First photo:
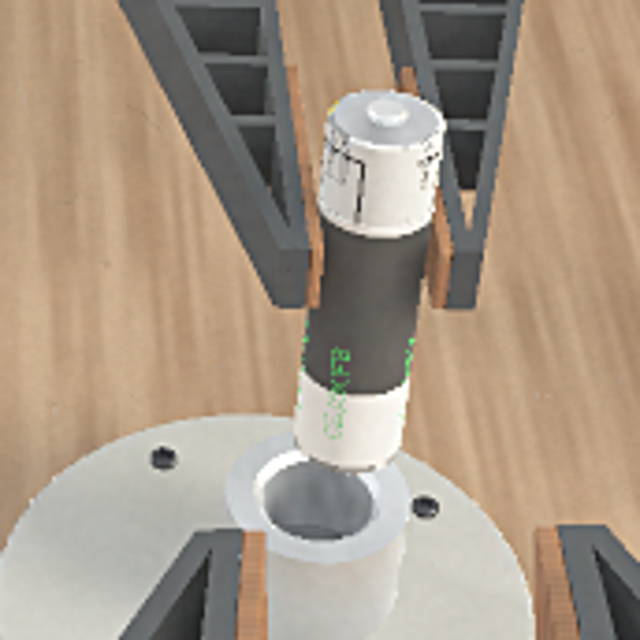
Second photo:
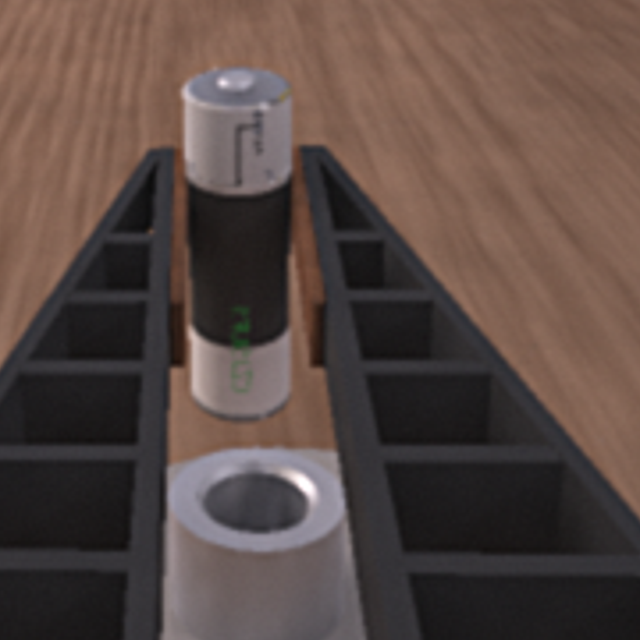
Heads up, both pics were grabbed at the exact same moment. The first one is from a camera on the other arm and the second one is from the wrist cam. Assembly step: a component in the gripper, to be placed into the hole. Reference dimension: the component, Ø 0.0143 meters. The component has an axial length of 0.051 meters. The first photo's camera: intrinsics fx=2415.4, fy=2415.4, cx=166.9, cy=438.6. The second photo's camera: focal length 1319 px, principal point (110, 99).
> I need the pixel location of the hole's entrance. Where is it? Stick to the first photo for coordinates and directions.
(318, 494)
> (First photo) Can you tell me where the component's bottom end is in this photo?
(346, 442)
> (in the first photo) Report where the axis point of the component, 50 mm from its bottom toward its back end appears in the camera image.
(386, 117)
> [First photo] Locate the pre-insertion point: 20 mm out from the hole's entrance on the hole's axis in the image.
(332, 390)
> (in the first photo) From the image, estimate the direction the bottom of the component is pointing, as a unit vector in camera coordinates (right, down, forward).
[-0.05, 0.79, 0.61]
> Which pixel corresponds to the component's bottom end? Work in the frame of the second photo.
(240, 394)
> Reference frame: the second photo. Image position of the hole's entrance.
(256, 496)
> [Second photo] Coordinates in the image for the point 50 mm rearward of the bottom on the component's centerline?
(237, 86)
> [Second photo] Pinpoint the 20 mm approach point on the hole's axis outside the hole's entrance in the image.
(256, 376)
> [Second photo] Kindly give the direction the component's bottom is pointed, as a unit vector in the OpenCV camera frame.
[0.05, 0.91, 0.41]
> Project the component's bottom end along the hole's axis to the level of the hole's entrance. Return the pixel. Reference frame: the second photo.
(241, 478)
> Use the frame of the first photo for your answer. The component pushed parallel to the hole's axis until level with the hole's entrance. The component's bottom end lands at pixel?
(335, 518)
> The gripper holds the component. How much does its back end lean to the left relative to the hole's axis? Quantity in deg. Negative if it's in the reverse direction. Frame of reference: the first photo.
0.8
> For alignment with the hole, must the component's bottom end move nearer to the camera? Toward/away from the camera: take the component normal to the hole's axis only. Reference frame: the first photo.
no
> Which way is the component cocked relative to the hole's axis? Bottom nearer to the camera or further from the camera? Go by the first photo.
nearer
